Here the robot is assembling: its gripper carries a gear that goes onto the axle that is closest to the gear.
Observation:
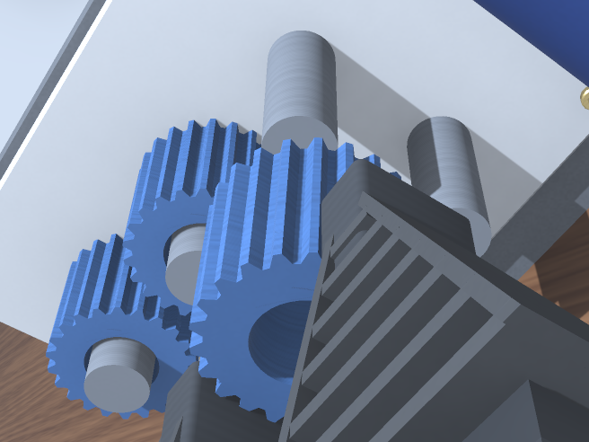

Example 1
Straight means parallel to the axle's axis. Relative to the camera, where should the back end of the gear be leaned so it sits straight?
Toward the camera
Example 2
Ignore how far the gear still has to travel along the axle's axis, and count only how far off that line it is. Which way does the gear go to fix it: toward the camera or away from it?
Away from the camera, 4.7 mm.
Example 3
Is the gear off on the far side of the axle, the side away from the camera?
No
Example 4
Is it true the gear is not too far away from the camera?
Yes
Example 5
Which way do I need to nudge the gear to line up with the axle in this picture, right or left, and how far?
Left, 2.1 mm
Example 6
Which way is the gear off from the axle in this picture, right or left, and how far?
Right, 2.1 mm
